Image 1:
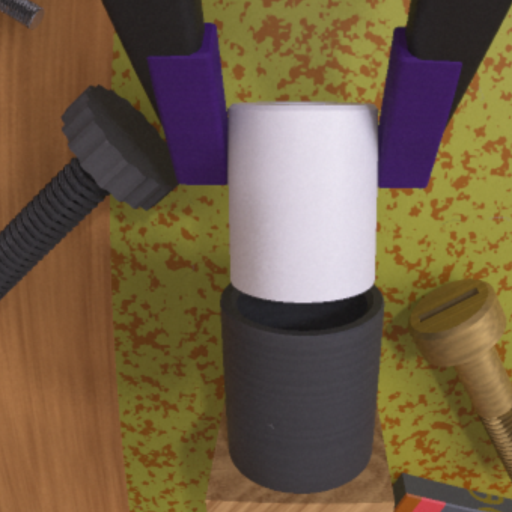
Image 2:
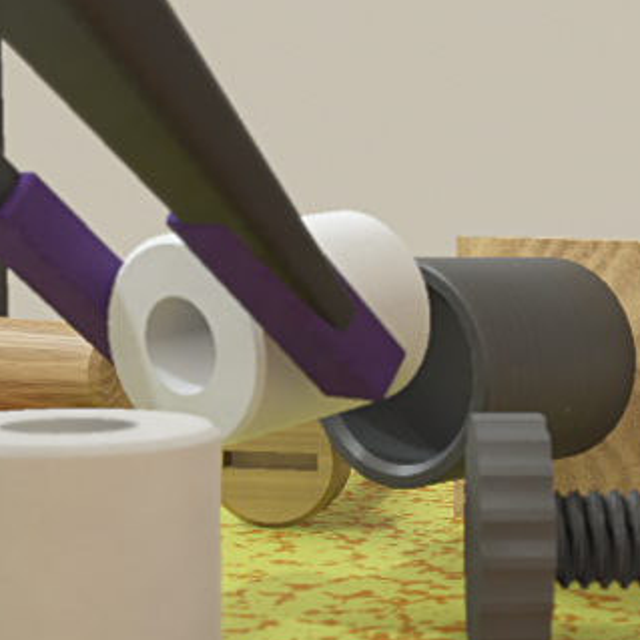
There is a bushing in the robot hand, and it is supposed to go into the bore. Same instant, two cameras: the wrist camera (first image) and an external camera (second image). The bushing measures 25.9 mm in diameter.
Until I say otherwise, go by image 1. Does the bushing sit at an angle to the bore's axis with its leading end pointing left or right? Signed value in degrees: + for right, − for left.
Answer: +1

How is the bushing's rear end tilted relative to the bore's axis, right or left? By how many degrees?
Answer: left, 1°

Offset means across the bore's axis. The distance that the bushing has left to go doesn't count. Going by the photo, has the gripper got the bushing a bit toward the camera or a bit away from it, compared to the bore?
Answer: A bit toward the camera, 9.7 mm.

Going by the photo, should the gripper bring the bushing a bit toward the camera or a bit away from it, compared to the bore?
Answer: A bit away from the camera, 9.7 mm.

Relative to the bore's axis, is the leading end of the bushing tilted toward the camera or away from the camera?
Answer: toward

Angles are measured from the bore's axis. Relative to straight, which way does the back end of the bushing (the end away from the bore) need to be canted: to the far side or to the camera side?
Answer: Camera side
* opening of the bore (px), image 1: [302, 296]
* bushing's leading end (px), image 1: [302, 277]
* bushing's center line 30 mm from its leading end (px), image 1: [303, 110]
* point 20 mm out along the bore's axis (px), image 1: [303, 201]
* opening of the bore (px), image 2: [393, 374]
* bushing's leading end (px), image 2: [353, 307]
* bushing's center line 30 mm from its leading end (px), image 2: [187, 343]
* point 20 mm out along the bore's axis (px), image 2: [293, 384]
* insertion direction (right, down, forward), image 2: [0.53, -0.10, 0.84]
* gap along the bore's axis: 8.5 mm
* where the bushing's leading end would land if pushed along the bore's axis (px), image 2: [394, 305]
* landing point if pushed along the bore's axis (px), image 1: [302, 318]
